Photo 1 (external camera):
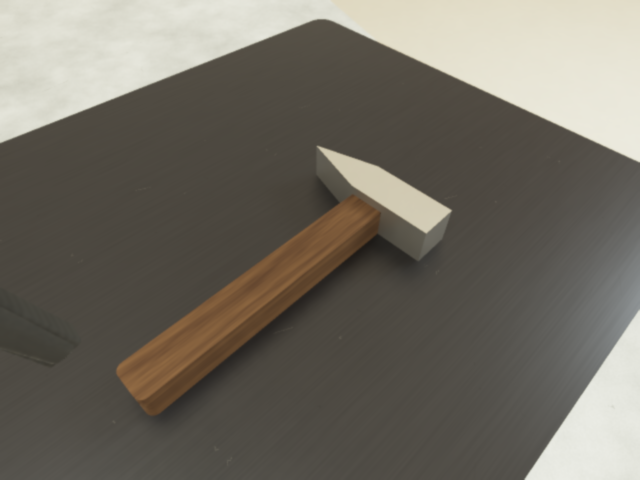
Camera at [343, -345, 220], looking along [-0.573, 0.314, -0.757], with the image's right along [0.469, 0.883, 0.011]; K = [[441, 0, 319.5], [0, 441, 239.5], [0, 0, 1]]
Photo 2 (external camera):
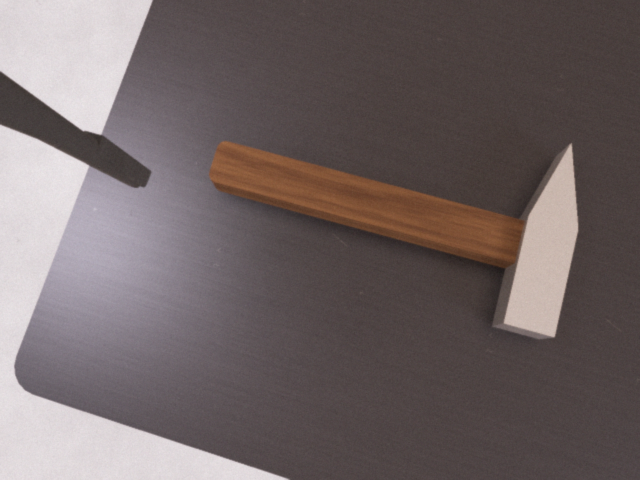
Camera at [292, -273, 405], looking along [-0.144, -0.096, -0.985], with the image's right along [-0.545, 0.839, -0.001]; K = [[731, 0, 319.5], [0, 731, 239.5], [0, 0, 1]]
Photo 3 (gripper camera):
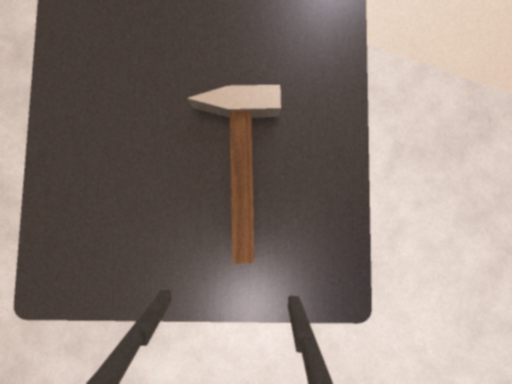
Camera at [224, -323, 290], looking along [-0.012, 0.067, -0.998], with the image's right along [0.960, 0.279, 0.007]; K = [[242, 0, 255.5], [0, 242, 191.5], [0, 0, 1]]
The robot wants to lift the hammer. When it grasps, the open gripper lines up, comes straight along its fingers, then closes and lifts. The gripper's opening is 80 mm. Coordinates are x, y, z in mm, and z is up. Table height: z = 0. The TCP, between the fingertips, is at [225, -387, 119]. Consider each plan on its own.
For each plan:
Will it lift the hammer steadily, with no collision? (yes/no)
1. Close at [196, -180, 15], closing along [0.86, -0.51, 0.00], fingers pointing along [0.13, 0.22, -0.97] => no
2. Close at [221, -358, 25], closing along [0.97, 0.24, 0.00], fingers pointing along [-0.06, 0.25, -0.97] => no
